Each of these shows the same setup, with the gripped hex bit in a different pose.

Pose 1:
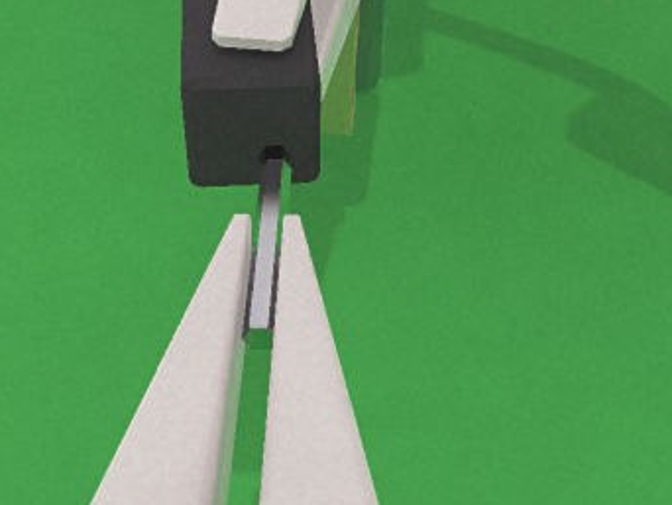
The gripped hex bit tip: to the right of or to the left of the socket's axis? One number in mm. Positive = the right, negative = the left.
0
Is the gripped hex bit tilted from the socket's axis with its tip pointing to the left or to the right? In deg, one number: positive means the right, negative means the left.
+5
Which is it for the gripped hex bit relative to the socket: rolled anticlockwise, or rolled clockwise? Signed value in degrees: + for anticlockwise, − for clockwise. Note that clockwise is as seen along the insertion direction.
+2
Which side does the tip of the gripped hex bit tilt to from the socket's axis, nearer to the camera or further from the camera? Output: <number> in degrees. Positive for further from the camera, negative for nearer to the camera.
+9
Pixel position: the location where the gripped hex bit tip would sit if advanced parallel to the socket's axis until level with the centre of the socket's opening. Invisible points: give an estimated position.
x=274, y=145
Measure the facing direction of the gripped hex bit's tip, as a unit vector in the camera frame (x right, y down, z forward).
[0.02, -0.60, 0.80]
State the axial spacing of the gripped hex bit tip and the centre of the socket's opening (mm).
5 mm

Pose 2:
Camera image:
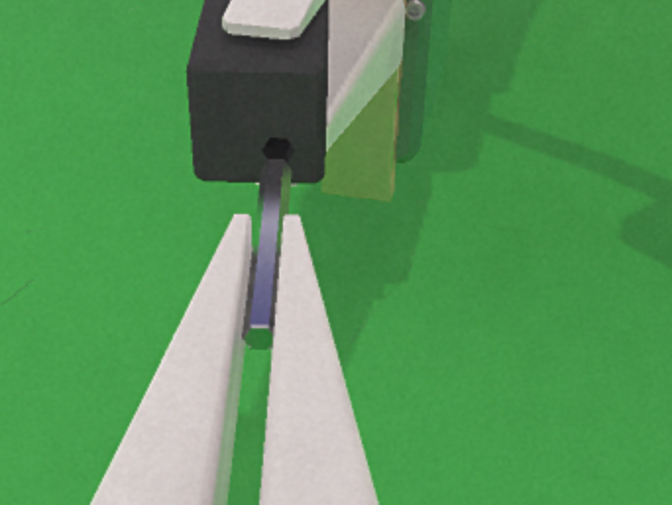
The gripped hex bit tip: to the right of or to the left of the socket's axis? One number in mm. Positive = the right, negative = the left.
0
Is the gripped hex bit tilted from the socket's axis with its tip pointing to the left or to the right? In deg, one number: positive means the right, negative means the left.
0
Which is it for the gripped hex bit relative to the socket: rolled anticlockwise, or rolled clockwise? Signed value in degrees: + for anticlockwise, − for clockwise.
0
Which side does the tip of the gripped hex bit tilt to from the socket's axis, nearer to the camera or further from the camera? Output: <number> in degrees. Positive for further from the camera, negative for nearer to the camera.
0
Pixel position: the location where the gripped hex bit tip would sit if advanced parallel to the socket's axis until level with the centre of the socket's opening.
x=278, y=150
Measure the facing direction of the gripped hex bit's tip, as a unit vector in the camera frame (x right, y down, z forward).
[0.02, -0.60, 0.80]
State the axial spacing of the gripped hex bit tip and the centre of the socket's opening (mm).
5 mm

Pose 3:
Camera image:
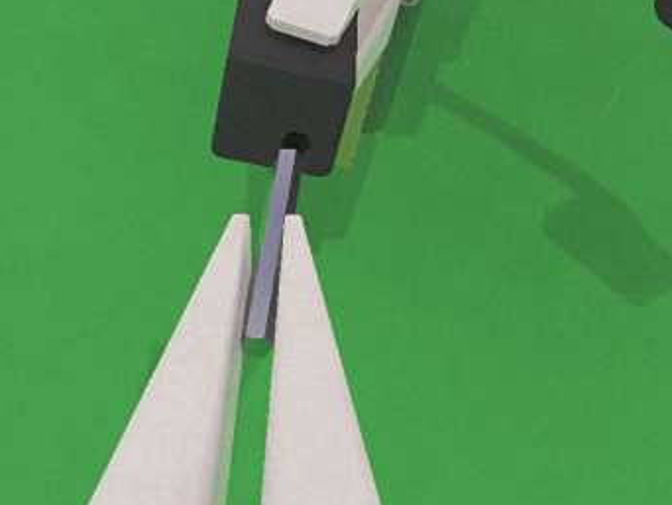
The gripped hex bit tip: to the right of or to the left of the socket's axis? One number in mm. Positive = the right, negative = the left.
-1
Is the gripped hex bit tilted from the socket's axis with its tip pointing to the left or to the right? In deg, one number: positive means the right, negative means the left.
+3
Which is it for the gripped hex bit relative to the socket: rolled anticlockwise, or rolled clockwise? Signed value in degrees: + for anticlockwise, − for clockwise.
+12
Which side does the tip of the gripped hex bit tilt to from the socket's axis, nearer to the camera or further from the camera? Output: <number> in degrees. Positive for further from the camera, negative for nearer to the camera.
-1
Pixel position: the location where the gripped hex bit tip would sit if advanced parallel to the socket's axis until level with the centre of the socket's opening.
x=294, y=103
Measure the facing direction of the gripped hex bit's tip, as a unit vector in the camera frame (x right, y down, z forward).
[0.08, -0.67, 0.74]
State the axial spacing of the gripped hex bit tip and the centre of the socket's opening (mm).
15 mm

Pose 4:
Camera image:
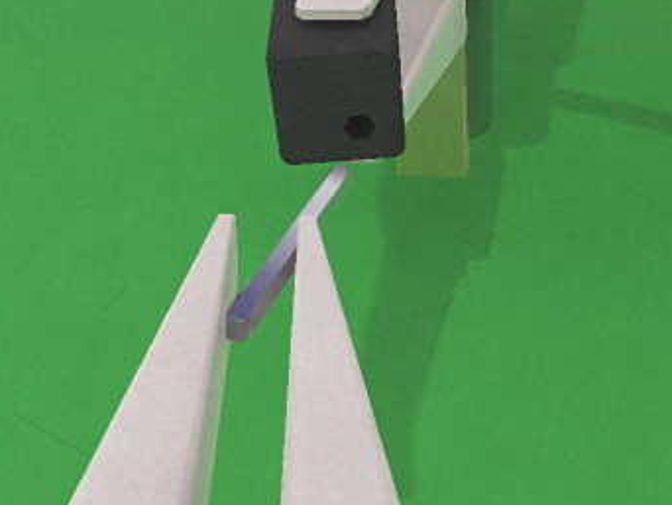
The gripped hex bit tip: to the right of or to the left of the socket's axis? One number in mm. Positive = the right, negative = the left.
-3
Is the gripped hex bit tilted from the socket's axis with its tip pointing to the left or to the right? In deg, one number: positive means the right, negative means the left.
+20
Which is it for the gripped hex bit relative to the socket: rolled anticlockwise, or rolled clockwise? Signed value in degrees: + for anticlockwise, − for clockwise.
-15
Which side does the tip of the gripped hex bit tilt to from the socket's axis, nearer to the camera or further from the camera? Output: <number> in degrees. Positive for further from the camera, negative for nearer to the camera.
+2
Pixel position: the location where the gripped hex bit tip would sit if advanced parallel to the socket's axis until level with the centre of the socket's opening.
x=342, y=128
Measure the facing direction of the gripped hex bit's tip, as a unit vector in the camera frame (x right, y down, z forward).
[0.36, -0.54, 0.76]
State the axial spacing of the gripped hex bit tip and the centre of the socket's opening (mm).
14 mm

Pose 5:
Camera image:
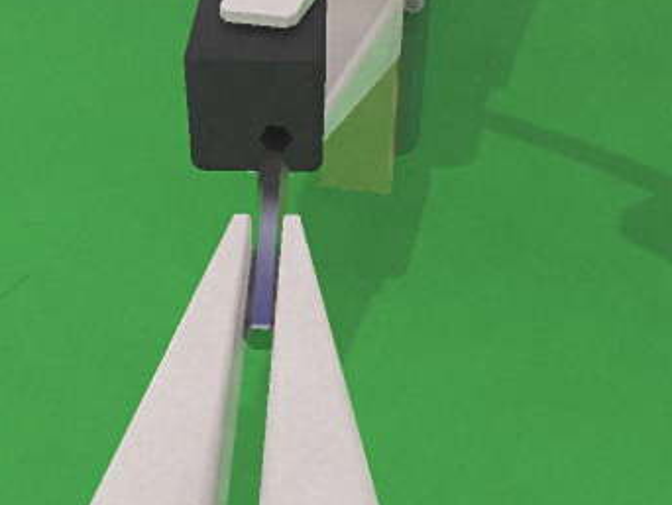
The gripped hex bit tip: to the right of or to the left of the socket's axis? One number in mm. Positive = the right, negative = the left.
0
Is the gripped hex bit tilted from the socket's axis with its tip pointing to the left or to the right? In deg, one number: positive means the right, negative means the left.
-1
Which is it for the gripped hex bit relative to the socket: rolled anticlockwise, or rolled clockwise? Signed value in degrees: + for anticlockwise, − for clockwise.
0
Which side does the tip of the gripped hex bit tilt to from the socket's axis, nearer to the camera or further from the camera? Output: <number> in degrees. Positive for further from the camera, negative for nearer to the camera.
0
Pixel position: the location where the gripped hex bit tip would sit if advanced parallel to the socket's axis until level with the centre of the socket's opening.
x=276, y=146
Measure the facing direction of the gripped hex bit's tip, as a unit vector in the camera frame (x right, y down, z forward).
[0.00, -0.60, 0.80]
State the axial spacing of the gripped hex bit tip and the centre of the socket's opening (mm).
6 mm

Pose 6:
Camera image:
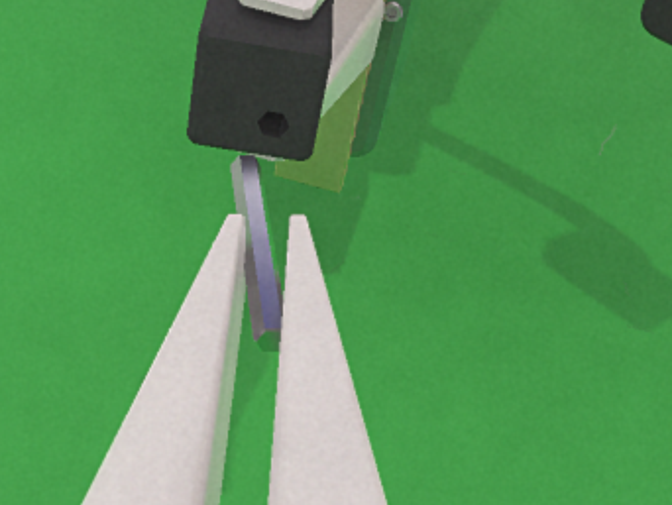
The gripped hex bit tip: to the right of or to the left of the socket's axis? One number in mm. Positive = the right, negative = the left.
-3
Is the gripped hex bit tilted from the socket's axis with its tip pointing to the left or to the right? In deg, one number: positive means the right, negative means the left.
-9
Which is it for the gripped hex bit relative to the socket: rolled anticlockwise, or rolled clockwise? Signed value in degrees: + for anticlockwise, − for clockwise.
+1
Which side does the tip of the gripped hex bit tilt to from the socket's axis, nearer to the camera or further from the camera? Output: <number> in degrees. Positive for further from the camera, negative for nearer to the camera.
-1
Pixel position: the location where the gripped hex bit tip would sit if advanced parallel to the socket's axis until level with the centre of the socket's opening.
x=251, y=121
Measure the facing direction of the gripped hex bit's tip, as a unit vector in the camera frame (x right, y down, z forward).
[-0.14, -0.62, 0.77]
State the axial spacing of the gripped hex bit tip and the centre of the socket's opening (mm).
13 mm

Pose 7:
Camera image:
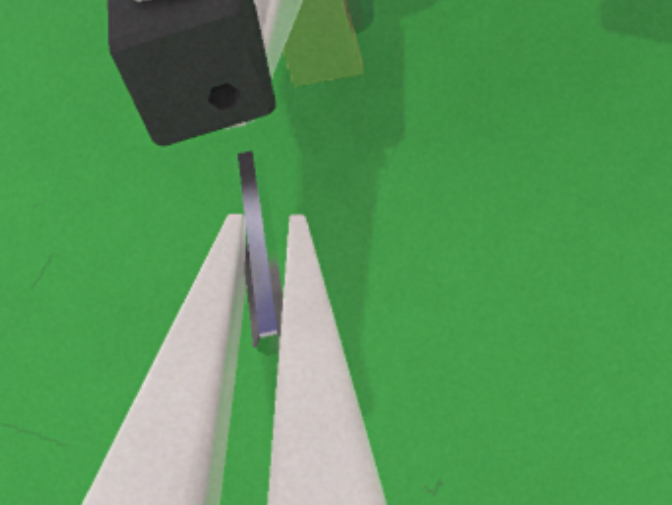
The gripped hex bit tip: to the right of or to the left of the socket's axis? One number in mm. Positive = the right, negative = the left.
+2
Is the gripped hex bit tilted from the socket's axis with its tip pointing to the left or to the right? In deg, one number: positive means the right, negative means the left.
+1
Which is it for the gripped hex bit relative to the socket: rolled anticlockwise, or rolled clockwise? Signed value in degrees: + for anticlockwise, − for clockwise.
-5
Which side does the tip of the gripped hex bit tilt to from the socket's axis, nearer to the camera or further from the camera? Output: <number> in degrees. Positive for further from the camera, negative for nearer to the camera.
+3
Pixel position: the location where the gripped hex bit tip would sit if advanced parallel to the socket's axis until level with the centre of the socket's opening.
x=239, y=114
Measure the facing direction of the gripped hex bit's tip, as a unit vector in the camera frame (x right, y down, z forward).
[-0.13, -0.65, 0.75]
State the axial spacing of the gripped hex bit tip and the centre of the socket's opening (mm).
12 mm

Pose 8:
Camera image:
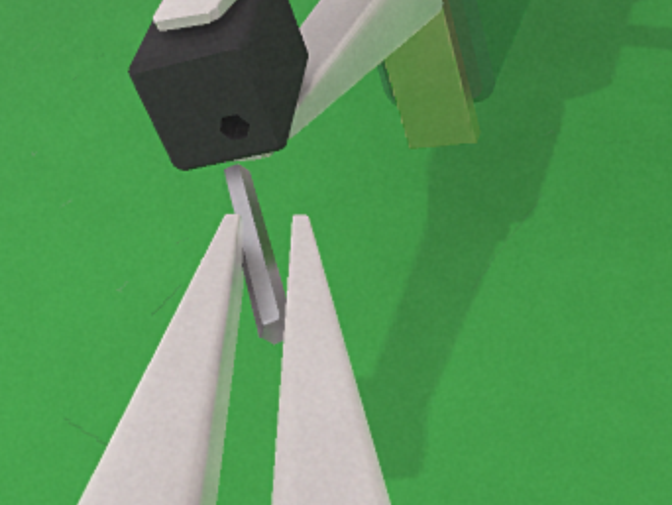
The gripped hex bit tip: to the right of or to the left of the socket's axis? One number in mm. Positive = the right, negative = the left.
+2
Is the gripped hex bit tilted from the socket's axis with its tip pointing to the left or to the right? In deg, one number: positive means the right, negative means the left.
-15
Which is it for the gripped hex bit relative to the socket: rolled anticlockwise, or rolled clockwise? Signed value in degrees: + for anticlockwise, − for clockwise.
+1
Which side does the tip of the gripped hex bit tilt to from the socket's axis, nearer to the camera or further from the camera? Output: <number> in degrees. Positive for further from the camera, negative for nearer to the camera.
+10
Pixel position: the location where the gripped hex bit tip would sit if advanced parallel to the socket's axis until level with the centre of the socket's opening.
x=251, y=122
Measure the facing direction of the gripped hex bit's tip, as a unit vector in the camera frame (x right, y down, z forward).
[-0.20, -0.55, 0.81]
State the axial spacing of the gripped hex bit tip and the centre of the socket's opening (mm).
15 mm
